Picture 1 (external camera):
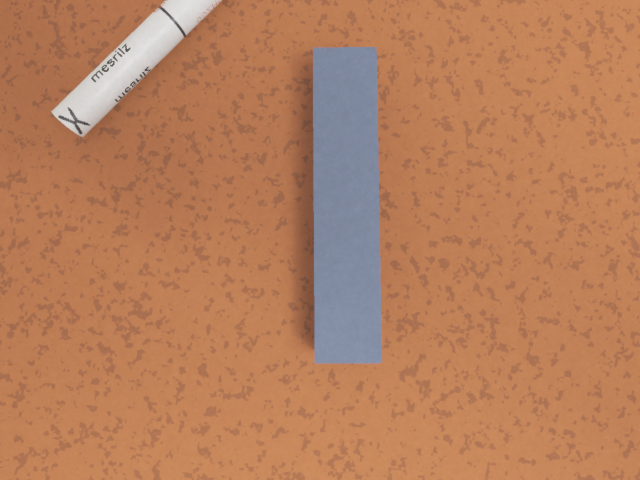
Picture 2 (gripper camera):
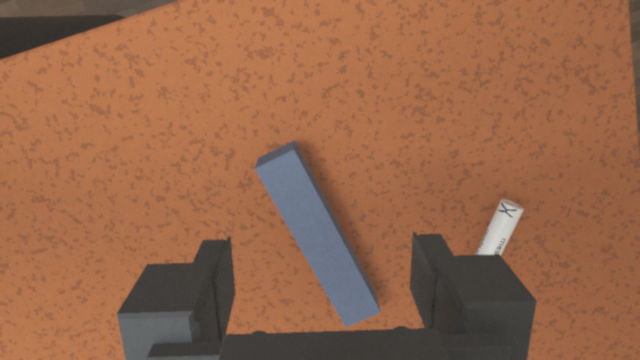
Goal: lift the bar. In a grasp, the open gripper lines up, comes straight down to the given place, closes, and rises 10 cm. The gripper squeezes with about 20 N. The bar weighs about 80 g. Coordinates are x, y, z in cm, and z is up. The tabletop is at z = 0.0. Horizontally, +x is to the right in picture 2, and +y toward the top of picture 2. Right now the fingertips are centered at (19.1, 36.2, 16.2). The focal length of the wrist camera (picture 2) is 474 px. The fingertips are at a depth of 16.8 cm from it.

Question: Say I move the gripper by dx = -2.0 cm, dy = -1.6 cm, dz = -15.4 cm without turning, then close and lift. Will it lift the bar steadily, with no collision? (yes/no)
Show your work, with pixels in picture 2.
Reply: Open fingertips: (237, 170) and (331, 168)
Their height above the table: 0.8 cm
Way in: clear.
The fingers overlap it by 1.5 cm from their tips.
Width at the pads: 3.9 cm
Once gripped, the pads press on it head-on.
Weight: about 80 g
Center of mass: (321, 237), 5.5 cm horizontally from the middle of where it's gripped
The pads can hold that.
Answer: yes

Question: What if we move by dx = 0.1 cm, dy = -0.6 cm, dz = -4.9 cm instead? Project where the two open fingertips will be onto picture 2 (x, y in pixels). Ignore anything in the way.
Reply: (250, 222) and (389, 219)

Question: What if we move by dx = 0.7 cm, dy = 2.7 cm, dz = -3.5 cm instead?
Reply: (258, 161) and (413, 157)

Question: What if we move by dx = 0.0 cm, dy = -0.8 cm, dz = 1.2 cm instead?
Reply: (229, 304) and (416, 298)

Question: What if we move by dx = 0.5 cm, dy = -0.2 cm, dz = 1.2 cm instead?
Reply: (245, 290) and (434, 284)

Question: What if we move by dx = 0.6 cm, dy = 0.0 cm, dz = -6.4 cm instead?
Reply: (263, 198) and (394, 194)

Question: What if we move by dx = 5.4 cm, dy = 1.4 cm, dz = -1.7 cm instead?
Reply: (379, 209) and (543, 205)
